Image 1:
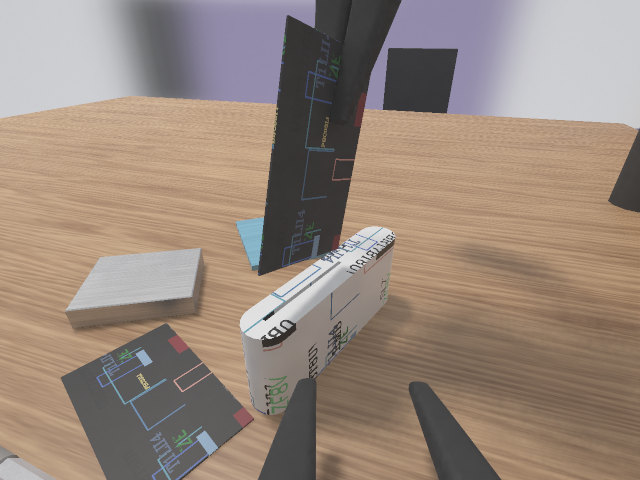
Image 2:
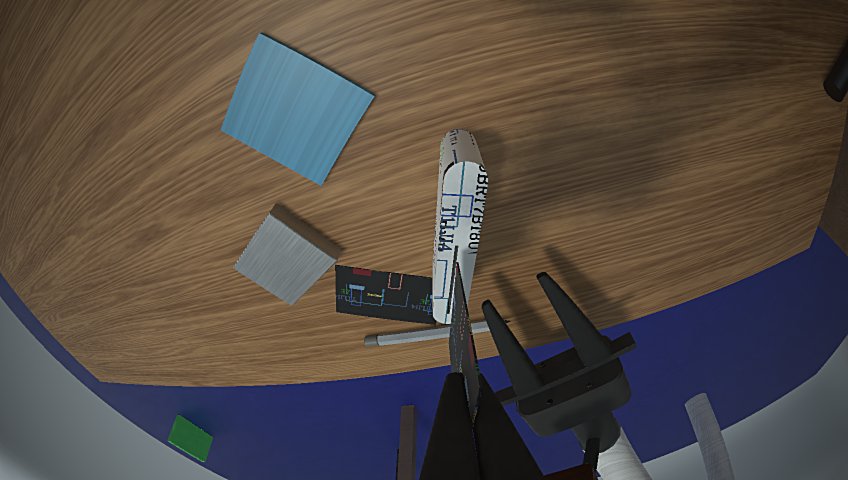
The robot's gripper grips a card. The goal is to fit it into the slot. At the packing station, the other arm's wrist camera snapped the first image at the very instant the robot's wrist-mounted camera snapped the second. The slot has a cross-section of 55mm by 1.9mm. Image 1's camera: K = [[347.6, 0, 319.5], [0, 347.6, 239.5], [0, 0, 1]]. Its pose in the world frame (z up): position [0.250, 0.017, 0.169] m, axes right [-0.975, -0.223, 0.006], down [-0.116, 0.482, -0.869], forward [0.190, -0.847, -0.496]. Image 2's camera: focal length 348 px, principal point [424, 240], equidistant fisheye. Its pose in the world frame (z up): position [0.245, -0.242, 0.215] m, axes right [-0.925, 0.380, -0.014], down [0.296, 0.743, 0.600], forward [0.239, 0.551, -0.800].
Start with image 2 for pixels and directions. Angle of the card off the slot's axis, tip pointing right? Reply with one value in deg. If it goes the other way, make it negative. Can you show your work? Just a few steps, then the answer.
Tip at [453, 305]
50 mm back along its center line: [461, 369]
If it were straight, that would be at [457, 385]
The difference has a component of 4.5 px right
At about 2.26 px/mm, that's 4.5 / 2.26 = 2.0 mm
Its back end leans asin(2.0 / 50) = 2° that way, so its tip points left
Final answer: -2
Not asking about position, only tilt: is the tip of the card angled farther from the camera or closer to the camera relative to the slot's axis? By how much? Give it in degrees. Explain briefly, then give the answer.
Tip at [453, 305]
50 mm back along its center line: [461, 369]
If it were straight, that would be at [457, 385]
The difference has a component of 13.2 px closer to the camera
At about 1.11 px/mm, that's 13.2 / 1.11 = 11.9 mm
Its back end leans asin(11.9 / 50) = 14° that way, so its tip points farther from the camera
Final answer: Farther, 14 deg
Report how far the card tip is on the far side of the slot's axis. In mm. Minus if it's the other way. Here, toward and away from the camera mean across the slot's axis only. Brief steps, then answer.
Image 2: tip at [453, 305], slot at [452, 282]
Image 1: tip at [303, 260], slot at [306, 287]
Let g be the gap along the axis, d the offset away from image 2's camera, and s the offset to the right in image 2
s ≈ -0.2 mm
In image 2 it looks 12.5 mm out along the axis: 0.7 g + 0.72 d = 12.5
In image 1 it looks 11.7 mm out along the axis: 0.79 g - 0.52 d - 0.32 s = 11.7
Solving: g = 15.9 mm, d = 1.9 mm
Final answer: +1.9
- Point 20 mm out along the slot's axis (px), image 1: [305, 250]
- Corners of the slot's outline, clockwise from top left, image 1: [262, 318], [338, 261], [341, 262], [266, 320]
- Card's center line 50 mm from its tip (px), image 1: [321, 143]
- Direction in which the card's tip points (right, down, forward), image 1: [-0.16, 0.94, 0.32]
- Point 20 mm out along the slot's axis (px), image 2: [453, 308]
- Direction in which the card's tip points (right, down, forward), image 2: [0.00, -0.39, 0.92]
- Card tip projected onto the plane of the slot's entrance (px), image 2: [451, 285]
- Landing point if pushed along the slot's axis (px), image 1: [304, 289]
